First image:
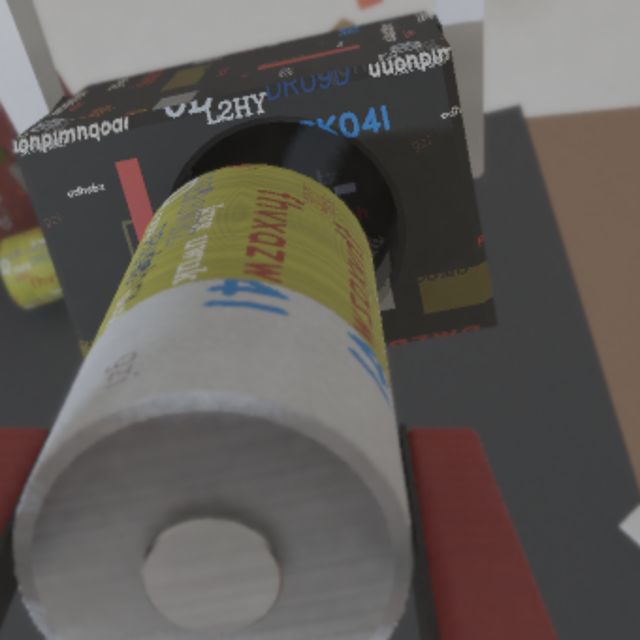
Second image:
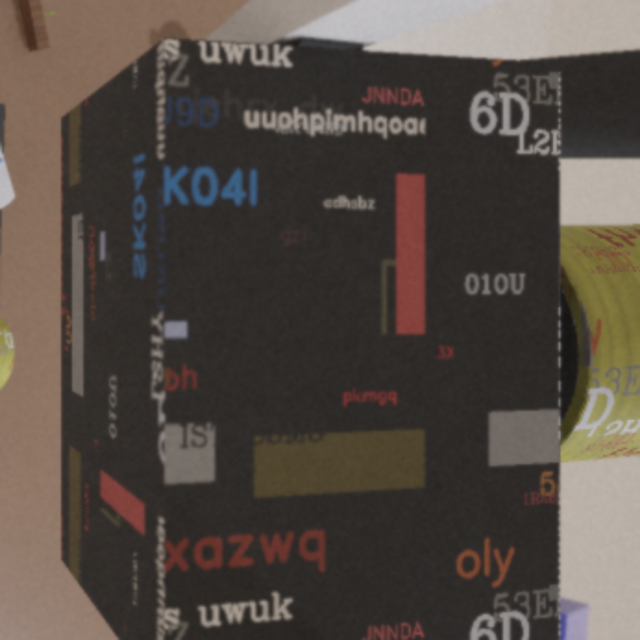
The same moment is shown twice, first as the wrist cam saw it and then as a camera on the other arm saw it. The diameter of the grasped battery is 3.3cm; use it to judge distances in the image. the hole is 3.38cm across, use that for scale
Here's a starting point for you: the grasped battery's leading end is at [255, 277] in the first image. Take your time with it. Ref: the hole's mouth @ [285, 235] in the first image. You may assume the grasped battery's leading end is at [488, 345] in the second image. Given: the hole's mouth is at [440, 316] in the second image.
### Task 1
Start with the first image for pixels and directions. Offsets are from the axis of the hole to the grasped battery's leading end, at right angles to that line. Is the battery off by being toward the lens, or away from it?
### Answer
Away from the lens, 4 mm.

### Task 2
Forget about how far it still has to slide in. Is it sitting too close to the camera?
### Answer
No

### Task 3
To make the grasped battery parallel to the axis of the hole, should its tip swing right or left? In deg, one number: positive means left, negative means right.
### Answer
-2

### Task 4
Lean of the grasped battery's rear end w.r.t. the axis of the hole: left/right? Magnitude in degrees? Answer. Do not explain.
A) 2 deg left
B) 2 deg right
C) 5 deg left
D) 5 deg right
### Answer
B

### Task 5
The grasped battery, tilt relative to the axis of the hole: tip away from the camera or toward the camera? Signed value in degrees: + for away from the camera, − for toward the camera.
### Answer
-1

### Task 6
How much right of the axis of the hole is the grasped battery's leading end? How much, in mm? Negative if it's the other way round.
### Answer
-3

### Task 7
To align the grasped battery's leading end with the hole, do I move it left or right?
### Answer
right
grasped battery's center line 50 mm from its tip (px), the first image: [224, 489]
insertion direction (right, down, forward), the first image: [0.03, -0.35, 0.93]
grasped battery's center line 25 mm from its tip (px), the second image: [633, 338]
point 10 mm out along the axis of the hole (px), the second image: [504, 316]
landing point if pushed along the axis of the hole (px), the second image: [429, 346]
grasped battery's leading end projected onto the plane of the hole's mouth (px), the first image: [261, 254]

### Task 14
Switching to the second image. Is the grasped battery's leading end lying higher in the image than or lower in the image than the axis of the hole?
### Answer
lower

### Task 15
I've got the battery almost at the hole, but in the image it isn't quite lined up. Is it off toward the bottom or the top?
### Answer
bottom
